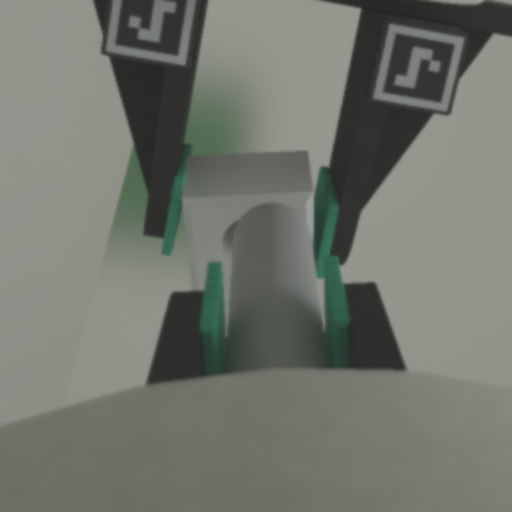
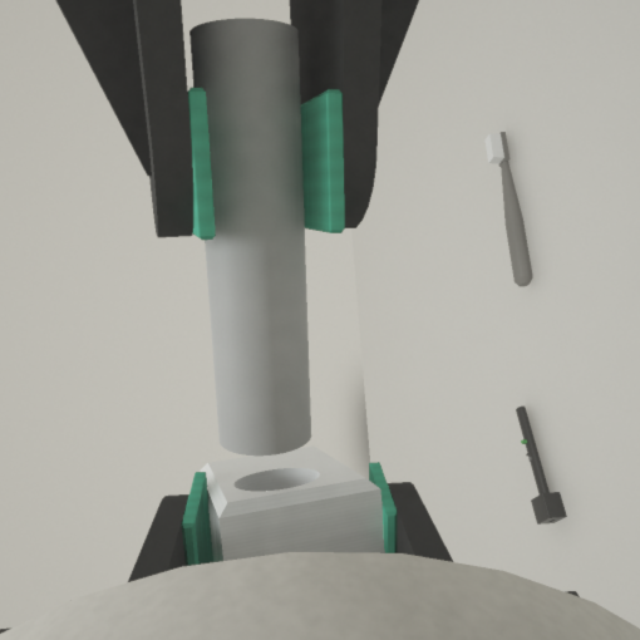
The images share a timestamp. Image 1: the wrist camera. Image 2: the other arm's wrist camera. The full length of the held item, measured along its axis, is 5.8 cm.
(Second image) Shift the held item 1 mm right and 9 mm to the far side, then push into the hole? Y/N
No. Tilt the held item's rear end 3° left and 13° to the far side, pivoting on its tip. Then make that move, and slide it straight in.
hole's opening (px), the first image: (258, 243)
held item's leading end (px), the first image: (272, 238)
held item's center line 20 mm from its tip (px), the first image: (274, 294)
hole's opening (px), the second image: (276, 478)
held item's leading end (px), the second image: (265, 436)
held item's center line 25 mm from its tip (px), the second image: (257, 279)
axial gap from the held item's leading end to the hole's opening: 9 mm
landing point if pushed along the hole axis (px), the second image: (271, 493)
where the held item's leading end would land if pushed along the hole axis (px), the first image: (270, 207)
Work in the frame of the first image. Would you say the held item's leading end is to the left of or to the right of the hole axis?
right
